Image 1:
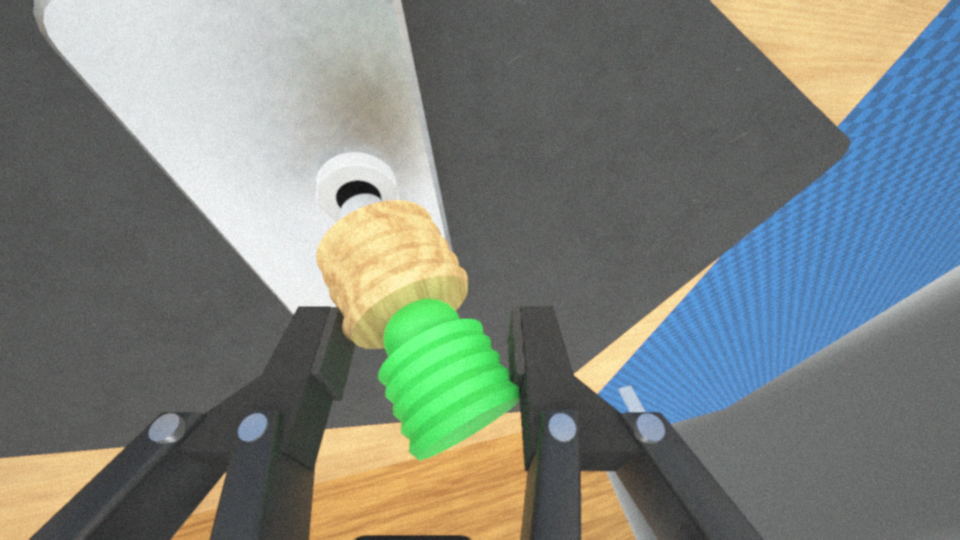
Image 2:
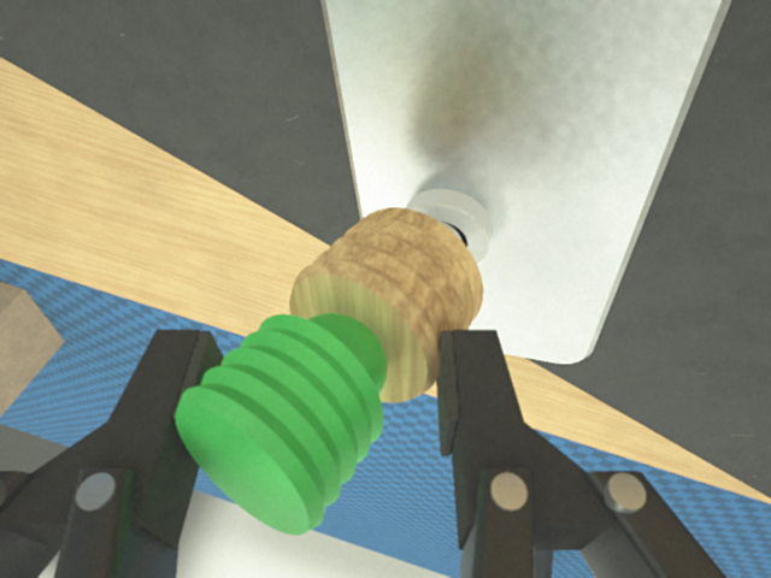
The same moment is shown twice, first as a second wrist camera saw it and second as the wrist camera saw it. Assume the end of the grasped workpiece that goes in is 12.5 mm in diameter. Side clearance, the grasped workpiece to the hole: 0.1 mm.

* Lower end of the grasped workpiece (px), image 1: (361, 209)
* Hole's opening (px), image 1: (359, 198)
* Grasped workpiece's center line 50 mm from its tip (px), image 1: (436, 359)
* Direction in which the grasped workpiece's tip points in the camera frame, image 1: [-0.49, -0.76, 0.43]
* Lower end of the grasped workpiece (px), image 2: (440, 243)
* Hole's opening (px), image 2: (441, 241)
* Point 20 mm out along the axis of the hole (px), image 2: (422, 304)
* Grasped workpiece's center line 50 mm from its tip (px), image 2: (312, 391)
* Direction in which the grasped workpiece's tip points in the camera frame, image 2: [0.49, -0.55, 0.68]
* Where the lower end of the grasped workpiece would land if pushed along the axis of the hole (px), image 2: (442, 235)
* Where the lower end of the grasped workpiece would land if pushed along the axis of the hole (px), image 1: (360, 203)
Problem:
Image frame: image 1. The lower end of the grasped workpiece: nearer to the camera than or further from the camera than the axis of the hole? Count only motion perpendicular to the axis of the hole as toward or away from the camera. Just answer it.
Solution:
Further
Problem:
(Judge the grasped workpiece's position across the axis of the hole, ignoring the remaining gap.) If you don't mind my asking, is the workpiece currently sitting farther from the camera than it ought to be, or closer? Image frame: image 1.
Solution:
farther
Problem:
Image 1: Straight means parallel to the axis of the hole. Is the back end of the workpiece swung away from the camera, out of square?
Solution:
Yes
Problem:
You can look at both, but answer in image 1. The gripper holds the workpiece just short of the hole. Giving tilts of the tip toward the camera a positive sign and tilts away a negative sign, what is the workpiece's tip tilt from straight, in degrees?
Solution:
+7°
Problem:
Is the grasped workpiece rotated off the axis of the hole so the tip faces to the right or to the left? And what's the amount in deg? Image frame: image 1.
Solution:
Left, 15°
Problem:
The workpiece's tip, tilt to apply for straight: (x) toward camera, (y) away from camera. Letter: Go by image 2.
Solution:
x
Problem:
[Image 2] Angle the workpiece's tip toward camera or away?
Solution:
toward
